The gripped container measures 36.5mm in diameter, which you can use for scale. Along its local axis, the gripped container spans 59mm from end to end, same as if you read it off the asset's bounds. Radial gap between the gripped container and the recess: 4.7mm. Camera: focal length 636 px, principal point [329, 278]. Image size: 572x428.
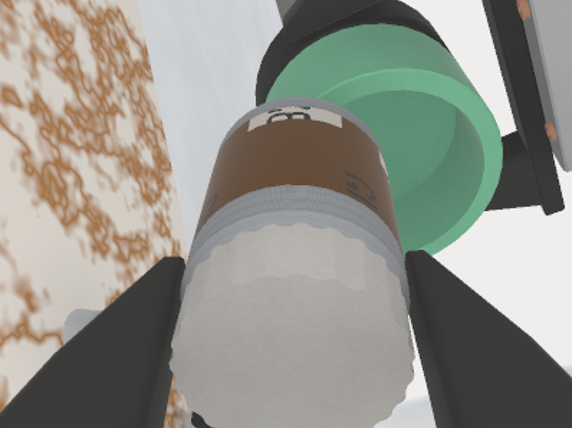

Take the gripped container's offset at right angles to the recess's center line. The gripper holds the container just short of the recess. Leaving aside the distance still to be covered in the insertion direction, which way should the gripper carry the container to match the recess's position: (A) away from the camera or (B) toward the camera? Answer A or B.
A
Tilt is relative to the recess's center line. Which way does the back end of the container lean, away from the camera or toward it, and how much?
Toward the camera, 8 degrees.
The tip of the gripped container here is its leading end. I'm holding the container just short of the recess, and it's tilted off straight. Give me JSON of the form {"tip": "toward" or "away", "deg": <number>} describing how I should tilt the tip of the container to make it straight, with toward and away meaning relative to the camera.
{"tip": "toward", "deg": 8}
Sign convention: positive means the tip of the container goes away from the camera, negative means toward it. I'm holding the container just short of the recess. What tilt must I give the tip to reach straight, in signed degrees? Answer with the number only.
-8
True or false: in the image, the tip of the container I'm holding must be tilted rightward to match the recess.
False
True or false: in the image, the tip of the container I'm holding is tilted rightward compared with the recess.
True
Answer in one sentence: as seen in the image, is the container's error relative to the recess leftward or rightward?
Its error is leftward.
